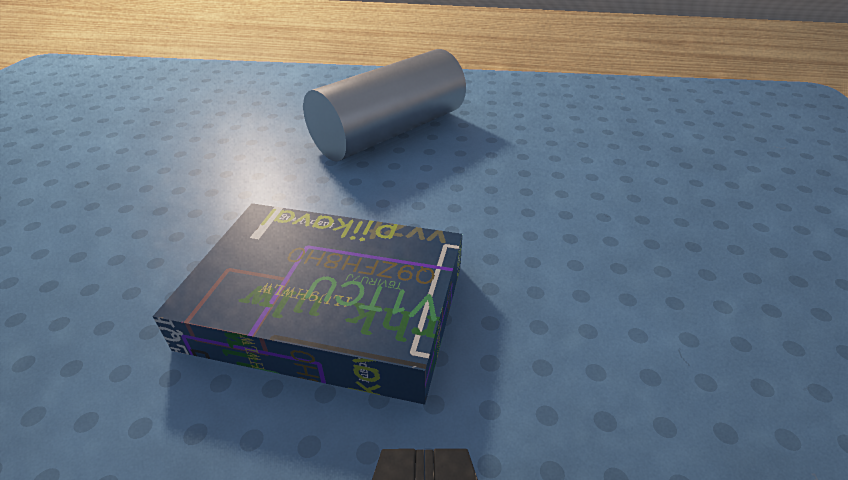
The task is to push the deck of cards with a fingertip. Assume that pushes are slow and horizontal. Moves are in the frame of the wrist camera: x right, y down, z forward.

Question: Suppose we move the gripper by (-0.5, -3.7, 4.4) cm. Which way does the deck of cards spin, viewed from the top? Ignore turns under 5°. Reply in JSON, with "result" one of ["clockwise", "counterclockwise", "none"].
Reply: {"result": "counterclockwise"}

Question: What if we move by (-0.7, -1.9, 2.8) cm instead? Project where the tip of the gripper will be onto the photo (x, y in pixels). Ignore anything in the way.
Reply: (403, 376)
